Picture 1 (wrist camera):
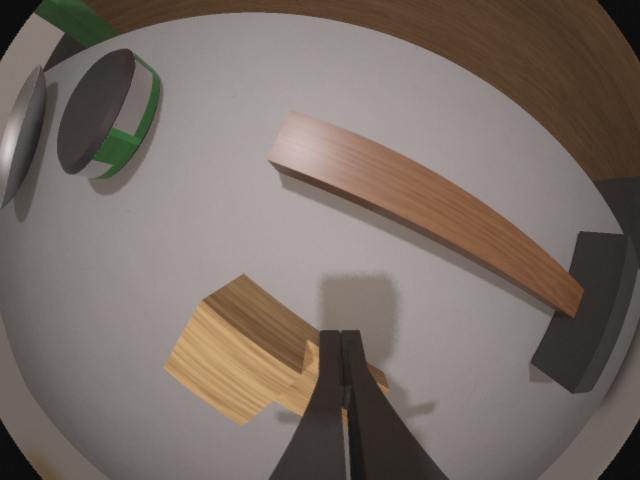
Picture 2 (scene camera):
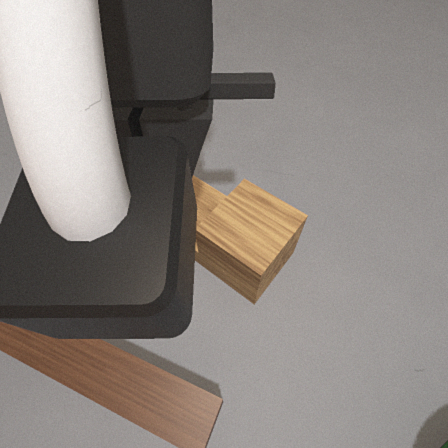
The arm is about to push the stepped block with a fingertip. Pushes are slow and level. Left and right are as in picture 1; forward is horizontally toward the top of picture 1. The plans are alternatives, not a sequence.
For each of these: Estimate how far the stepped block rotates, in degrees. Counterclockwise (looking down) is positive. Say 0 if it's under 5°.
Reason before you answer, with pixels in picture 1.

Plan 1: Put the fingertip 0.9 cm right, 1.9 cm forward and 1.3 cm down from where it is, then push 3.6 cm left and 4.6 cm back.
Center of mass: [270, 362]
Path: [358, 290] to [282, 372]
Looking along the push, its line passes 1.1 cm left of the center of mass.
Pushing on the left turns it clockwise.
Answer: -46

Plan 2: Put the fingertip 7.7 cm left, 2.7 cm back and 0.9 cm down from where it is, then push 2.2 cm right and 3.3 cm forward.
Center of mass: [270, 362]
Path: [193, 364] to [218, 316]
Looking along the push, its line passes 3.1 cm left of the center of mass.
Pushing on the left turns it clockwise.
Answer: -29

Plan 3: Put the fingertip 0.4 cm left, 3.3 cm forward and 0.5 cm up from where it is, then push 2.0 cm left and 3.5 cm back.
Center of mass: [270, 362]
Path: [329, 265] to [278, 350]
Looking along the push, its line passes 0.1 cm right of the center of mass.
That leaves almost no lever to turn it.
Answer: 0

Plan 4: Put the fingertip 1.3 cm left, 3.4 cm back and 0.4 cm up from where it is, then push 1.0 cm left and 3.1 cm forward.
Center of mass: [270, 362]
Path: [308, 406] to [282, 352]
Looking along the push, its line passes 1.0 cm right of the center of mass.
Pushing on the right turns it counterclockwise.
Answer: 11

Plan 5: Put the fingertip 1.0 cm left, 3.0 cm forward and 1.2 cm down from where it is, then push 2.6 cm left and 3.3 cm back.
Center of mass: [270, 362]
Path: [314, 265] to [259, 332]
Looking along the push, its line passes 1.1 cm right of the center of mass.
Pushing on the right turns it counterclockwise.
Answer: 32
